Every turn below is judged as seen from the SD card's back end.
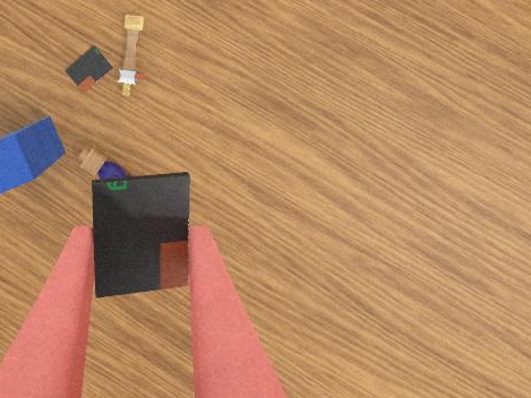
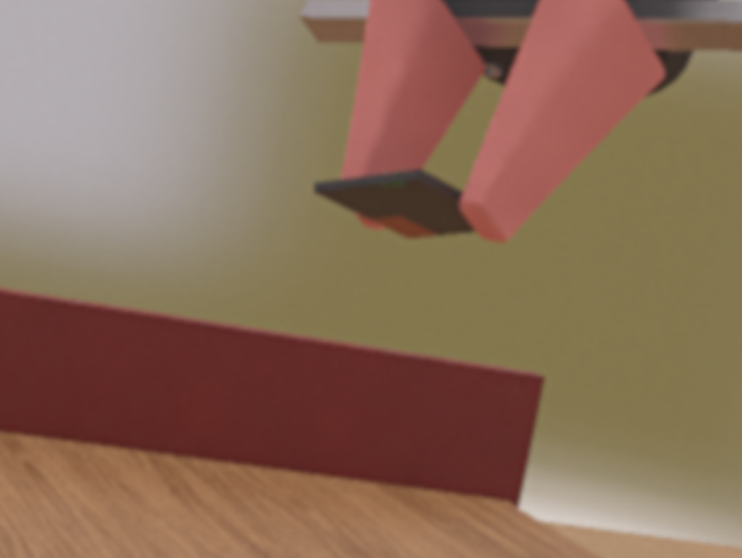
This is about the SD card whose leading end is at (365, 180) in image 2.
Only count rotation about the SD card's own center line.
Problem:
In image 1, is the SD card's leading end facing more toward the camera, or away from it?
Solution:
Toward
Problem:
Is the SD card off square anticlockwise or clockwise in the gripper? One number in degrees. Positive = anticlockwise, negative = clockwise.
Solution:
-10
